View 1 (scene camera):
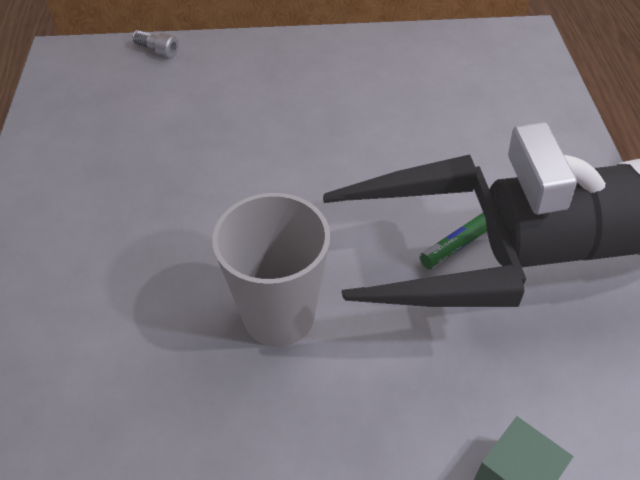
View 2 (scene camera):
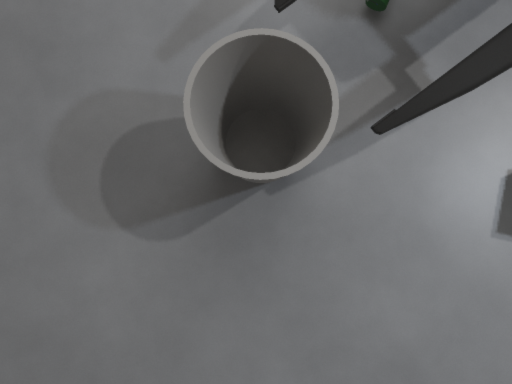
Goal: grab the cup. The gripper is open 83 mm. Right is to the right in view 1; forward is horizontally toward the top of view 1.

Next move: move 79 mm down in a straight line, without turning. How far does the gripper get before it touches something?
About 54 mm
